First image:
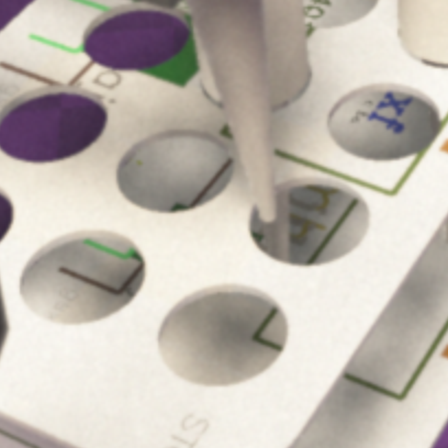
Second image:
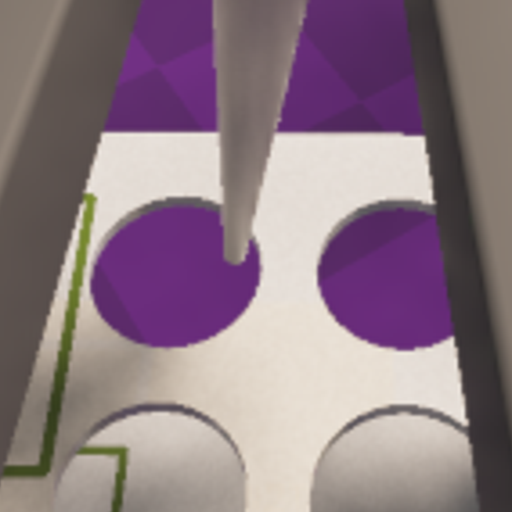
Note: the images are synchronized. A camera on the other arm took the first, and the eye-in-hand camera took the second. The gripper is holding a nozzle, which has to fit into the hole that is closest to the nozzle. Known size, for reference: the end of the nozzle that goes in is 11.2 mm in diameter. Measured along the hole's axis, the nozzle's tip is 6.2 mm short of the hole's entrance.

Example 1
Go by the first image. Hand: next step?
Tilt the nozzle's top 2 degrees right and 5 degrees to the far side, pivoting on its lower end. Shift the nozzle 5.9 mm right and 4.0 mm to the far side. Then guide it straight in.
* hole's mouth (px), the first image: x=309, y=220
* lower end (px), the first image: x=268, y=215
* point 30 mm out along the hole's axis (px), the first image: x=293, y=70
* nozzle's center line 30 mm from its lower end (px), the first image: x=240, y=73
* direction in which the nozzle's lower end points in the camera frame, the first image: [0.04, 0.63, 0.77]
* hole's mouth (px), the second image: x=176, y=268
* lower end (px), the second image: x=234, y=254
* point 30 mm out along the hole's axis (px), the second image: x=160, y=82
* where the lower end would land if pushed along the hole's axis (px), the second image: x=236, y=290
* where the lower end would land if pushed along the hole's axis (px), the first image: x=272, y=244
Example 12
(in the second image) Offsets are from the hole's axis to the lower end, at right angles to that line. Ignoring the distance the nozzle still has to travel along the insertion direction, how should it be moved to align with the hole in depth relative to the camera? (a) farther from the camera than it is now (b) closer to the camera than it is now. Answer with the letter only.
a
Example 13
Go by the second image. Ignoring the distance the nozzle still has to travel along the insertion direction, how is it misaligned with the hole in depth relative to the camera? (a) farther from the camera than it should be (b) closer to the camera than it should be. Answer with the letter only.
b
